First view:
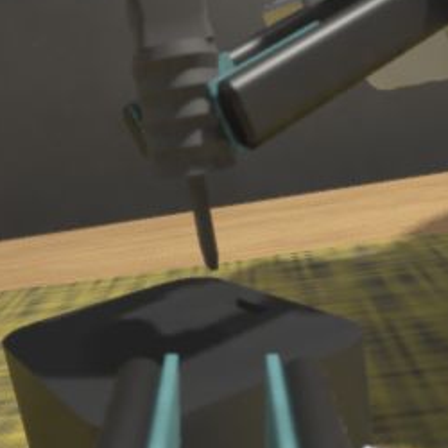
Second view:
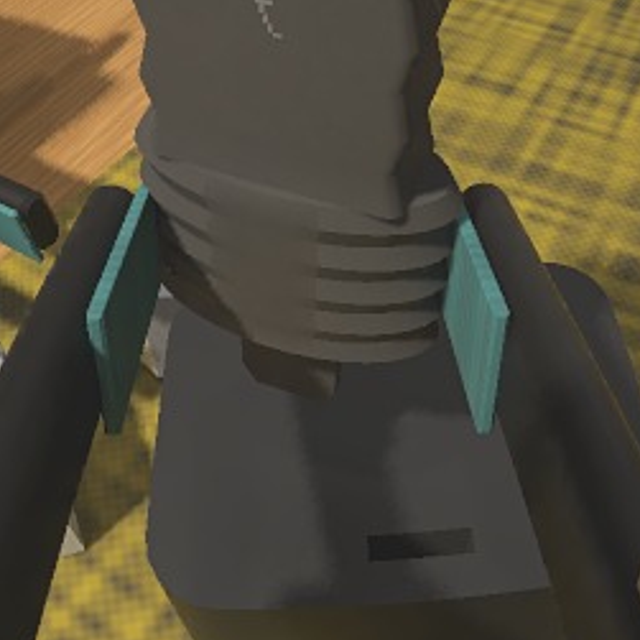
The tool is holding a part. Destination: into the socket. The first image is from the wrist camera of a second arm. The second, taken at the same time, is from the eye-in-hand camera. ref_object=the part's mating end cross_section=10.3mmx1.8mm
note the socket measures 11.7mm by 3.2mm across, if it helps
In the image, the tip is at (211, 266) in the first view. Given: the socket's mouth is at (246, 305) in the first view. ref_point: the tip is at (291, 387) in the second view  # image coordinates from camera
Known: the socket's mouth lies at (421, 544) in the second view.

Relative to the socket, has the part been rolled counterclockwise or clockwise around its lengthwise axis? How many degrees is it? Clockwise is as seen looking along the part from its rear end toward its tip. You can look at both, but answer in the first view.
23° clockwise

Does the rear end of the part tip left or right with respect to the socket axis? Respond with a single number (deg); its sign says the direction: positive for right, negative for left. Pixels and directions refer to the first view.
-2

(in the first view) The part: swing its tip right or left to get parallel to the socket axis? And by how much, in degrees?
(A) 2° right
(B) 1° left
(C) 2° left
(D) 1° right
C

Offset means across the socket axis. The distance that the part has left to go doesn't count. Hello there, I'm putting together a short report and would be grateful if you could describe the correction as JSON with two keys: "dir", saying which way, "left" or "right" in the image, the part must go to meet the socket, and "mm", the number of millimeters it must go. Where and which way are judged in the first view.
{"dir": "right", "mm": 5.1}

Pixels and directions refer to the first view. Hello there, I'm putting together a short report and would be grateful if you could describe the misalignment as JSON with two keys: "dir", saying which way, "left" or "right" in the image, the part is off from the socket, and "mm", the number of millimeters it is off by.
{"dir": "left", "mm": 5.1}

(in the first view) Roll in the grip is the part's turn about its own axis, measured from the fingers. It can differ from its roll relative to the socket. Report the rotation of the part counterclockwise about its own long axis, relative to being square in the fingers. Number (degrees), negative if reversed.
-22

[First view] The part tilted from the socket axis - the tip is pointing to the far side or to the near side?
Near side

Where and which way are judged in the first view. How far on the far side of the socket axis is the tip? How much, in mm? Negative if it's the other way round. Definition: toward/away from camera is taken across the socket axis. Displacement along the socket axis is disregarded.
-18.1

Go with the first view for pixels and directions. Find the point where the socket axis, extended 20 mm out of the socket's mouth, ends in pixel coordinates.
(232, 203)

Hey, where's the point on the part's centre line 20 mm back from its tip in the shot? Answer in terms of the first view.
(188, 142)

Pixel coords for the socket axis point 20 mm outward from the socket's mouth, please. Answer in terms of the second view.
(430, 456)

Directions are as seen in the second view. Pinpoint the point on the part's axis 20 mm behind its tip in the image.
(291, 261)

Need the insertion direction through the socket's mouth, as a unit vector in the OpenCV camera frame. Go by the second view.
[0.06, 0.80, 0.60]

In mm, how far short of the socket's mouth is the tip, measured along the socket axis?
13.5 mm

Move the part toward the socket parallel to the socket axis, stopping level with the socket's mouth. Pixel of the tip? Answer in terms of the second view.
(300, 451)

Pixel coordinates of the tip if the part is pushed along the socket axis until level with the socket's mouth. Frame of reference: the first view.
(223, 343)

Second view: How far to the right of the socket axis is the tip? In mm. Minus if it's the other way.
-13.4

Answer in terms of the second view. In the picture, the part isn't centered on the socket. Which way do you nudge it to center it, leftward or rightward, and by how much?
Rightward, 13.4 mm
